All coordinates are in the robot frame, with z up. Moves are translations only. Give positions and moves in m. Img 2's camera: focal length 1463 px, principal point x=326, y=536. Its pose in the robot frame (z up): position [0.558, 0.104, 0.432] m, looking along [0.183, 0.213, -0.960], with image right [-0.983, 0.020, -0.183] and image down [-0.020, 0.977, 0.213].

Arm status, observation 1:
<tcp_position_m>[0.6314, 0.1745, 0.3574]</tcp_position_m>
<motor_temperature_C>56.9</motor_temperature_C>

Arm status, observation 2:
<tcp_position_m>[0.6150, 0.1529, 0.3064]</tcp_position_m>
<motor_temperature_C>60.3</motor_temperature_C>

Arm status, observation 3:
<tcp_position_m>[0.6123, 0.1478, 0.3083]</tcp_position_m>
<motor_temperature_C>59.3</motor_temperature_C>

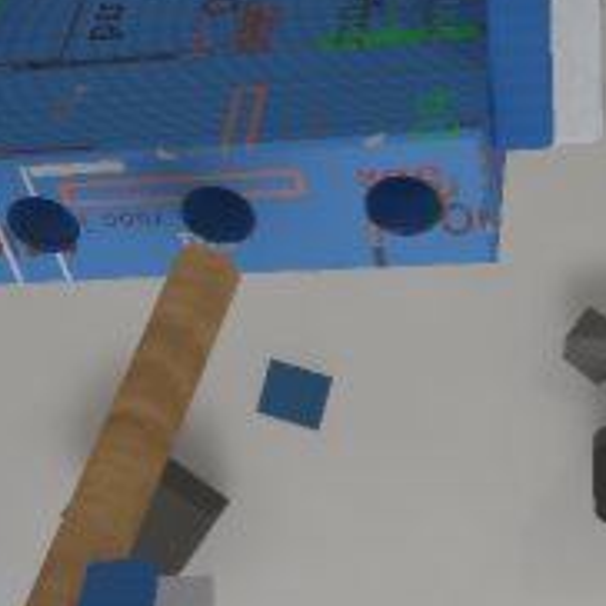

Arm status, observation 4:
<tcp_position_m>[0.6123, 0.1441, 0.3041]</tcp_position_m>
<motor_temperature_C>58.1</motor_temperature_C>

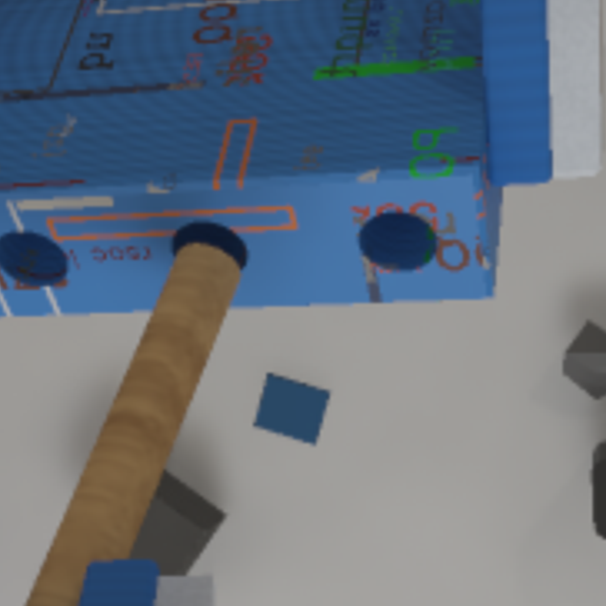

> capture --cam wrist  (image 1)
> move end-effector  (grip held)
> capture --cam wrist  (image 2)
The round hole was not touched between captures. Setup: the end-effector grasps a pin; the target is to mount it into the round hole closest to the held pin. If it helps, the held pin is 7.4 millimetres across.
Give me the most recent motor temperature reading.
58.1 C
